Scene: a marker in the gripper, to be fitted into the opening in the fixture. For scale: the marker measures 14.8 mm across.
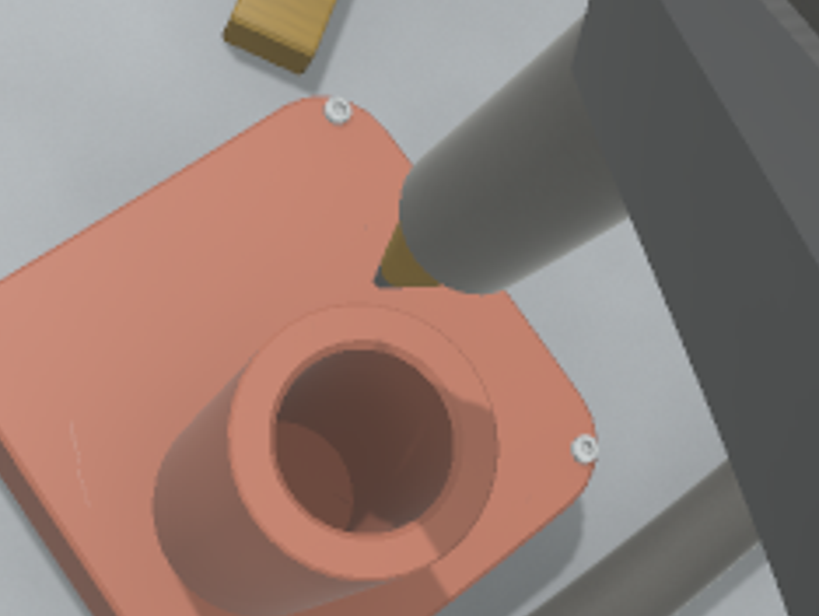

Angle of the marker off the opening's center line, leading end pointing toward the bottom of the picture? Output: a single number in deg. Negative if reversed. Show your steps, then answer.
Leading end at (379, 281)
30 mm back along its center line: (494, 201)
If it were straight, that would be at (479, 181)
The difference has a component of 19.9 px toward the bottom of the picture
At about 10.61 px/mm, that's 19.9 / 10.61 = 1.9 mm
Its tail end leans asin(1.9 / 30) = 4° that way, so its leading end points toward the top of the picture
So: -4

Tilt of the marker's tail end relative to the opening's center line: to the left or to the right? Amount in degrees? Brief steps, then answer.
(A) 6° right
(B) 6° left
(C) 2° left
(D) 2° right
Leading end at (379, 281)
30 mm back along its center line: (494, 201)
If it were straight, that would be at (479, 181)
The difference has a component of 13.3 px to the right
At about 10.14 px/mm, that's 13.3 / 10.14 = 1.3 mm
Its tail end leans asin(1.3 / 30) = 2° that way, so its leading end points to the left
So: D

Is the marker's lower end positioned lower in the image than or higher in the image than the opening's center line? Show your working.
Leading end at (379, 281), opening at (367, 439)
Gap along the axis ≈ 9.7 mm
Pushed straight in, it lands at (353, 306)
Its miss has a component of 133.1 px toward the top of the picture
Scale that way ≈ 8.7 px/mm
Offset = 133.1 / 8.7 = 15.3 mm
So: Higher
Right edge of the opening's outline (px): (456, 435)
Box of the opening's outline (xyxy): [276, 347, 456, 533]
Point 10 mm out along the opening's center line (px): (396, 420)
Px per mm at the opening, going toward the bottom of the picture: 8.9
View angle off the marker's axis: 25°
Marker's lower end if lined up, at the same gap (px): (395, 420)
